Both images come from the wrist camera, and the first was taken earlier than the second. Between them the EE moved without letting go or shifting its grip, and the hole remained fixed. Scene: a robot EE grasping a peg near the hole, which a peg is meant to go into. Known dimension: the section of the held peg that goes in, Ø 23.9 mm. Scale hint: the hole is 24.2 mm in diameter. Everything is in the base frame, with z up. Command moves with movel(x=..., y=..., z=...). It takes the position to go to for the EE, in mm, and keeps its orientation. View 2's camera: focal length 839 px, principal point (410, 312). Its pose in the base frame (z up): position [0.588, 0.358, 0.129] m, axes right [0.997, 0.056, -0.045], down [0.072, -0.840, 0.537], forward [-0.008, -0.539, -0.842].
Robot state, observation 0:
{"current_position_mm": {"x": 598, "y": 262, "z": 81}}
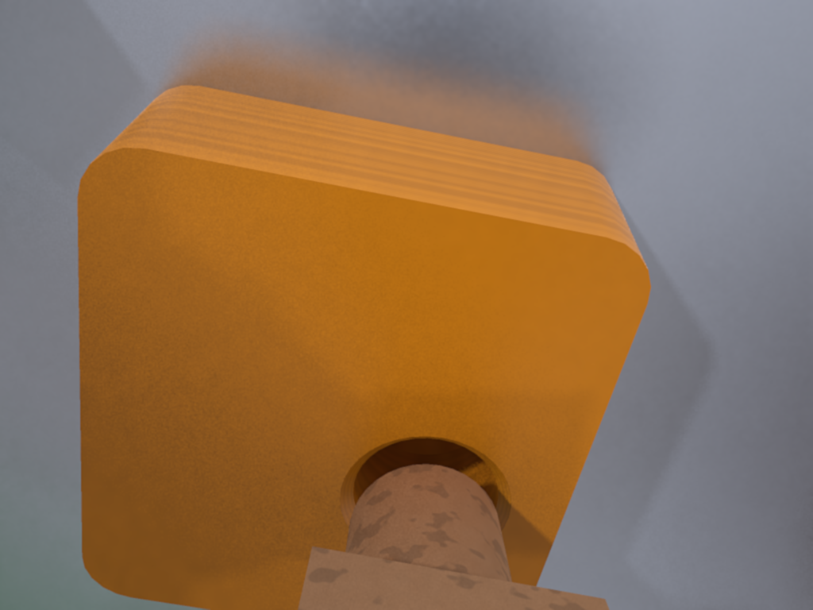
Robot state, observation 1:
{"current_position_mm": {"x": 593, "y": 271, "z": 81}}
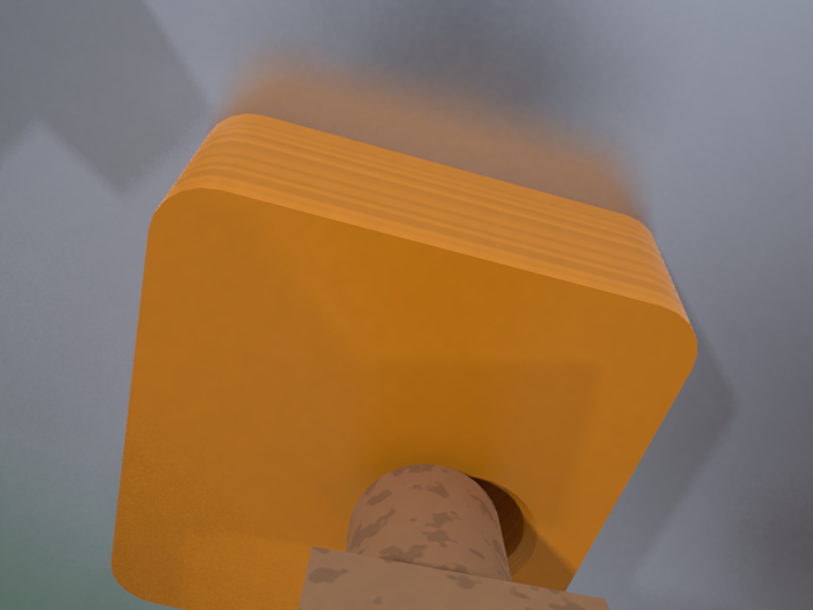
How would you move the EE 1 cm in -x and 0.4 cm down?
movel(x=583, y=271, z=77)
